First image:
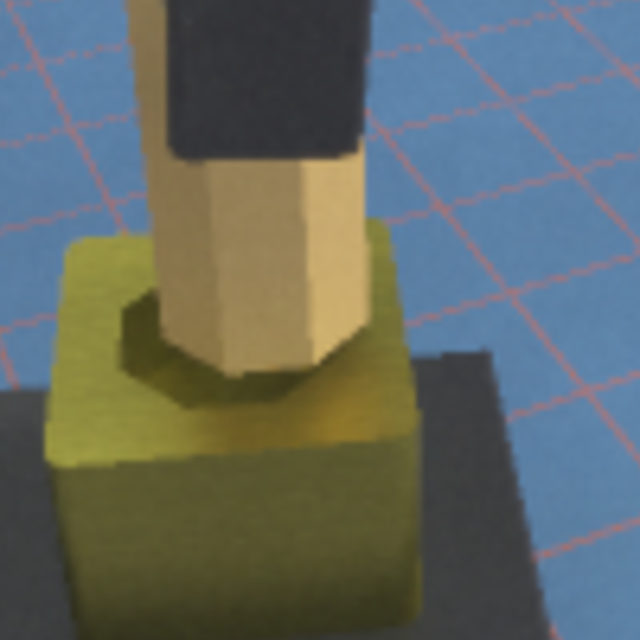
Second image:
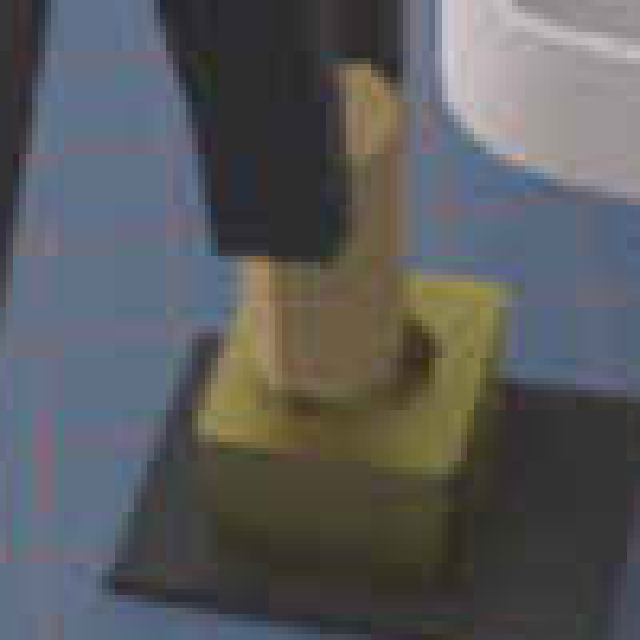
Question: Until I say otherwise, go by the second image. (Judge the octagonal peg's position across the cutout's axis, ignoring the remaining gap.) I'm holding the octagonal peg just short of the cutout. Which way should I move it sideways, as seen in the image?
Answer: Right.
